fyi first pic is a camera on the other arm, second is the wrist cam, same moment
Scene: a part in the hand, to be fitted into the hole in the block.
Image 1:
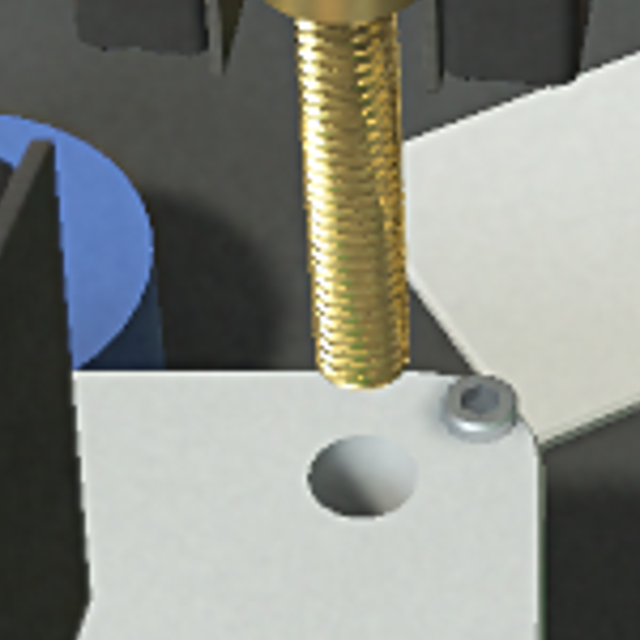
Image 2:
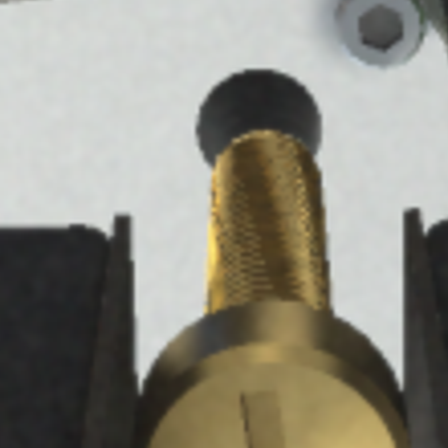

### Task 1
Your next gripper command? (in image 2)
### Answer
It's lined up and straight, so guide it straight in.
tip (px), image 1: [363, 358]
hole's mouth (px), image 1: [363, 476]
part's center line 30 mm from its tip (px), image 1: [349, 97]
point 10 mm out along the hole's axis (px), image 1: [359, 398]
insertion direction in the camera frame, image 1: [-0.02, 0.68, 0.73]
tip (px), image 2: [266, 182]
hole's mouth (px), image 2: [259, 129]
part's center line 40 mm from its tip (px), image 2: [270, 396]
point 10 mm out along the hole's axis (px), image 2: [259, 170]
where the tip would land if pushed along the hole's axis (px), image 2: [265, 123]
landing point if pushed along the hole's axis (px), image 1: [369, 472]
